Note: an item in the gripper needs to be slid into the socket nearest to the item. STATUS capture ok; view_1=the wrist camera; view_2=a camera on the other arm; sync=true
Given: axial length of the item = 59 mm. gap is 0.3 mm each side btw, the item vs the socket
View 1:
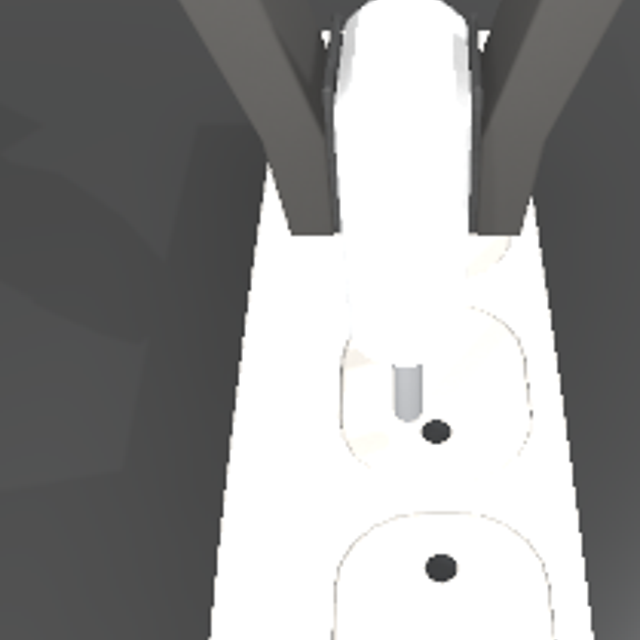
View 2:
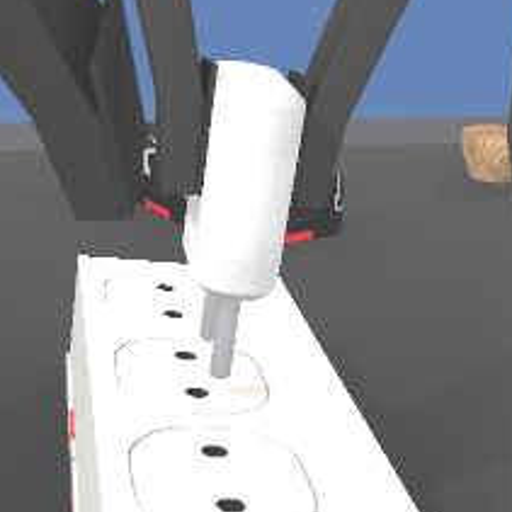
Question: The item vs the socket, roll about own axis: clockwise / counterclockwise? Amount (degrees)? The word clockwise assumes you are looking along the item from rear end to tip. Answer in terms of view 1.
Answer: Clockwise, 1°

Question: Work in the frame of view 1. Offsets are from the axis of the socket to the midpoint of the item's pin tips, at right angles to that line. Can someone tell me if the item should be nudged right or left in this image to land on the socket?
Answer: It should be nudged right.

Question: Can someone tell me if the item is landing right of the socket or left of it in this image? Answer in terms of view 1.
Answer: It's landing left of it.

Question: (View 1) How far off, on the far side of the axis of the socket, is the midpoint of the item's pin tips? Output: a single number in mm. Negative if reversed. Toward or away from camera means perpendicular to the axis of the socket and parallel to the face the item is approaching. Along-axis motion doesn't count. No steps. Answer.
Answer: 0.1

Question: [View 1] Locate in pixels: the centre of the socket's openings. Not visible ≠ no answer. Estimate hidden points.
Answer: (434,386)

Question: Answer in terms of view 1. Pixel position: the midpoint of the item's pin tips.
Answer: (408,368)

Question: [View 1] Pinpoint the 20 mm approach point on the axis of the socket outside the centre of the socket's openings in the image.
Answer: (436,301)

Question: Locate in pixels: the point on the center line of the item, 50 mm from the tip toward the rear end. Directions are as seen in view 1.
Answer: (404,111)

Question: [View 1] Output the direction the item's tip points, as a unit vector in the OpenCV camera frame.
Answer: [0.00, 0.70, 0.72]

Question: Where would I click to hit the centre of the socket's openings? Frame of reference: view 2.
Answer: (191,373)

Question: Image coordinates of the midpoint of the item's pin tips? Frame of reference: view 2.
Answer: (213,356)

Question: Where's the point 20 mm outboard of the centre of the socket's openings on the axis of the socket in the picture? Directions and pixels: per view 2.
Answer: (202,284)

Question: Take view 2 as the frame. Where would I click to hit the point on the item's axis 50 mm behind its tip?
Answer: (248,121)

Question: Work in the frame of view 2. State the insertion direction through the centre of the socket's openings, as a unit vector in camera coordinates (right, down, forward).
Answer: [-0.17, 0.93, 0.33]

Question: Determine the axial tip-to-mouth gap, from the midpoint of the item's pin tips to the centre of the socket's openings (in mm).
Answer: 4.4 mm

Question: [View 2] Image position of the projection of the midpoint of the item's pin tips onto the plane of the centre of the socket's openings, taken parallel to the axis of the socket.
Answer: (211,374)

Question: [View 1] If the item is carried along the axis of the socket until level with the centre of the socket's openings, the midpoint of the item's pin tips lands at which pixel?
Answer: (409,385)
